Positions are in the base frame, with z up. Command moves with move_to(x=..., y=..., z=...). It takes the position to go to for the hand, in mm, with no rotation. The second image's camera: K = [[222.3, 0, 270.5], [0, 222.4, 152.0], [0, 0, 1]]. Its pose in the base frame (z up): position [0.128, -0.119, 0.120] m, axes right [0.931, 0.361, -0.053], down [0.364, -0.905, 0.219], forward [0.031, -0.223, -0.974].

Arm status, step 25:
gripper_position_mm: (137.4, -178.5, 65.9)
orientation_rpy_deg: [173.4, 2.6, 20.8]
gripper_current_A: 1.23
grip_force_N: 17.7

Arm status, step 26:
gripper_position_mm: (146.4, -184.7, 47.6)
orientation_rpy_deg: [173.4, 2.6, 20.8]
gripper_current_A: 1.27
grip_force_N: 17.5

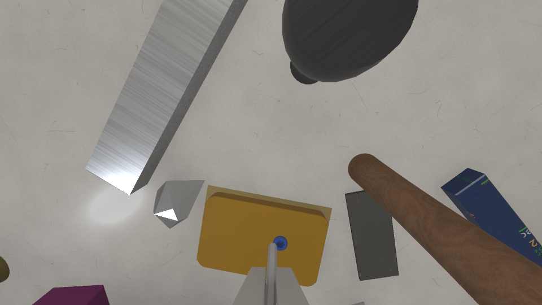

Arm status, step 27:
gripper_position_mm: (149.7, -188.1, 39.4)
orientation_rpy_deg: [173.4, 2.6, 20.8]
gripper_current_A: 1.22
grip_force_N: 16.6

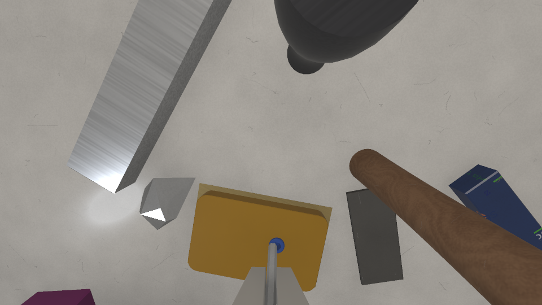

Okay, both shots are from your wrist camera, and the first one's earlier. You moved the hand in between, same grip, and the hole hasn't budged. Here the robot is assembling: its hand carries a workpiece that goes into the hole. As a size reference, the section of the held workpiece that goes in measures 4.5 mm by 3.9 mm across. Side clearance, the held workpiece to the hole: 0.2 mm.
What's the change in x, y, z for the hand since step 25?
(12.3, -9.6, -26.5)
